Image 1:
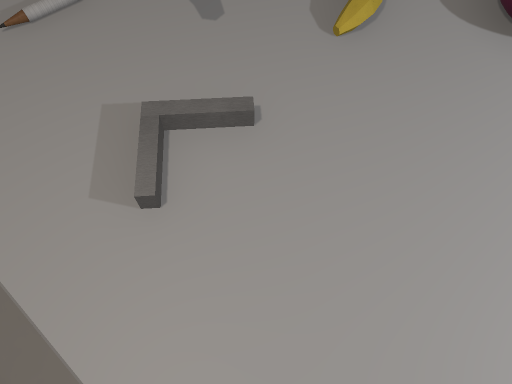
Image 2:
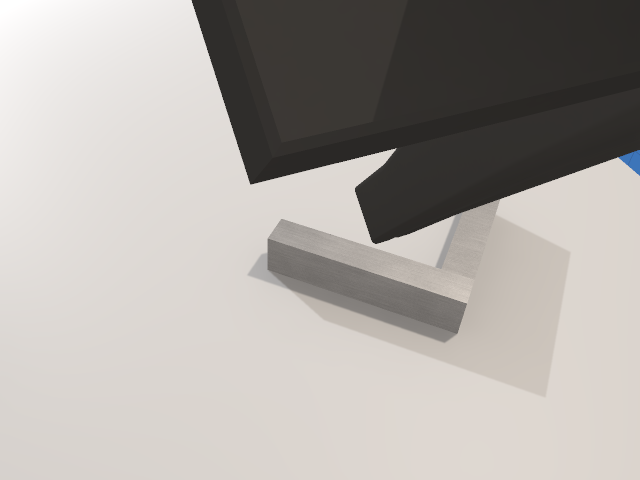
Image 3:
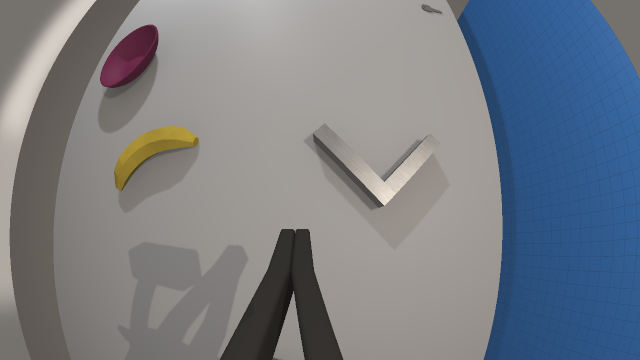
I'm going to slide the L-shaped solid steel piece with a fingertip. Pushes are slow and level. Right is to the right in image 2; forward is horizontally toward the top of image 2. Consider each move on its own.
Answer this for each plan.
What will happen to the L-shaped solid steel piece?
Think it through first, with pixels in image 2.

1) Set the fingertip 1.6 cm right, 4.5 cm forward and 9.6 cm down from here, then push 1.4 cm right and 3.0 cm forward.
Center of mass: [414, 258]
Path: [385, 318] to [411, 266]
Looking along the push, its line passes 0.1 cm right of the center of mass.
That leaves almost no lever to turn it.
Answer: It slides along with almost no turn.

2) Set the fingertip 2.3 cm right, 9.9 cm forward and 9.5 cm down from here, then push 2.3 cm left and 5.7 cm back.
Center of mass: [414, 258]
Path: [393, 228] to [347, 321]
Looking along the push, its line passes 1.4 cm right of the center of mass.
Pushing on the right turns it counterclockwise.
Answer: It slides, and turns counterclockwise by about 20° (seen from above).

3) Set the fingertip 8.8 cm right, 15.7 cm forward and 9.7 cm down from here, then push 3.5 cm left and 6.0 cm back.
Center of mass: [414, 258]
Path: [503, 162] to [455, 235]
Looking along the push, its line passes 1.1 cm left of the center of mass.
Pushing on the left turns it clockwise.
Answer: It slides, and turns clockwise by about 15° (seen from above).

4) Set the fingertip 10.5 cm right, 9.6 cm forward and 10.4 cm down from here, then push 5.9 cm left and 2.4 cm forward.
Center of mass: [414, 258]
Path: [561, 253] to [431, 215]
Looking along the push, its line passes 3.8 cm right of the center of mass.
Pushing on the right turns it counterclockwise.
Answer: It slides, and turns counterclockwise by about 30° (seen from above).

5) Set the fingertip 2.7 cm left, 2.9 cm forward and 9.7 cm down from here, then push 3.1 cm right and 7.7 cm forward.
Center of mass: [414, 258]
Path: [278, 346] to [351, 218]
Looking along the push, its line passes 3.5 cm left of the center of mass.
Pushing on the left turns it clockwise.
Answer: It slides, and turns clockwise by about 35° (seen from above).

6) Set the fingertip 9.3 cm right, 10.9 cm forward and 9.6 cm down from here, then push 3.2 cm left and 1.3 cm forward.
Center of mass: [414, 258]
Path: [534, 221] to [464, 201]
Looking along the push, its line passes 4.5 cm right of the center of mass.
Pushing on the right turns it counterclockwise.
Answer: It slides, and turns counterclockwise by about 20° (seen from above).
